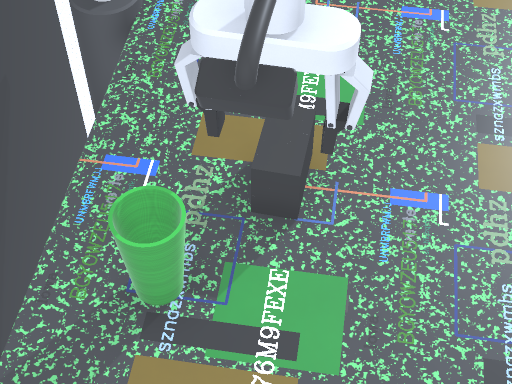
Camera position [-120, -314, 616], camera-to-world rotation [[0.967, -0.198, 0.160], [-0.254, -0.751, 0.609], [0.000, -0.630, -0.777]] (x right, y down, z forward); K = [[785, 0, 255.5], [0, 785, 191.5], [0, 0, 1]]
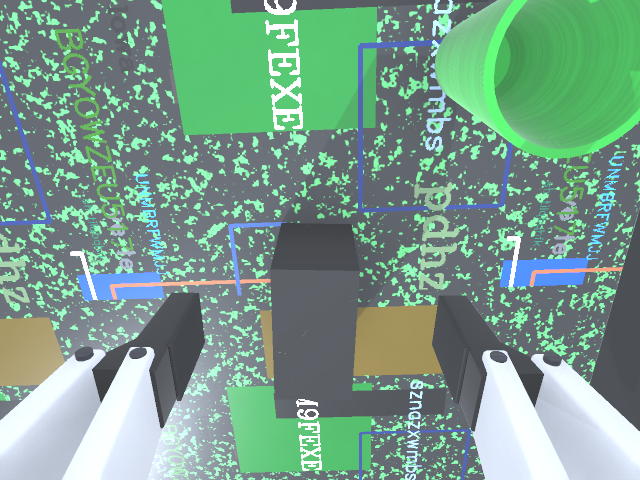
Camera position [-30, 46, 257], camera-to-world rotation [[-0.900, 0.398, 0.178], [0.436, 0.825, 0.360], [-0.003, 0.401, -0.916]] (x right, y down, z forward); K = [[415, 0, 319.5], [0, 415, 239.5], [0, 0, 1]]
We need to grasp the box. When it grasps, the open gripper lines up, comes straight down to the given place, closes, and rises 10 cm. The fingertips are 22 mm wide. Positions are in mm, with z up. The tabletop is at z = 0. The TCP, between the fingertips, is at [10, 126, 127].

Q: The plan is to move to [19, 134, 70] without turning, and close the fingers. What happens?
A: The fingers miss it, and close on air.
